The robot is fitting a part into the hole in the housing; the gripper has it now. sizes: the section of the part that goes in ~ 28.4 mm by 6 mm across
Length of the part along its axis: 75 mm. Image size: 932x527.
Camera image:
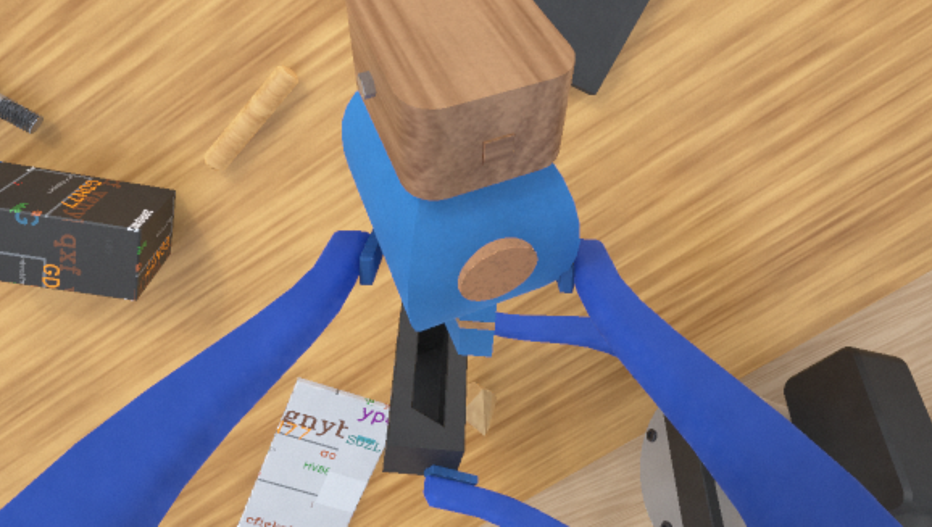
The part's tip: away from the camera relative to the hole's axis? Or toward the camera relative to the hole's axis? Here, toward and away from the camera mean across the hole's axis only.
Toward
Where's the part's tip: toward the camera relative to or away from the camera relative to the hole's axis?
Toward
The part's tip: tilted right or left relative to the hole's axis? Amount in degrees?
7° right
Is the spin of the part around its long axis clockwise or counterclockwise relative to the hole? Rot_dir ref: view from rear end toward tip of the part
Counterclockwise
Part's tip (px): x=451, y=306
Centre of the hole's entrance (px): x=431, y=367
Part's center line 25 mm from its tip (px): x=452, y=238
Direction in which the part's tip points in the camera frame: [-0.01, 0.69, 0.72]
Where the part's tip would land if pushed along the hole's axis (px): x=423, y=421
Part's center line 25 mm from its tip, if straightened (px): x=468, y=239
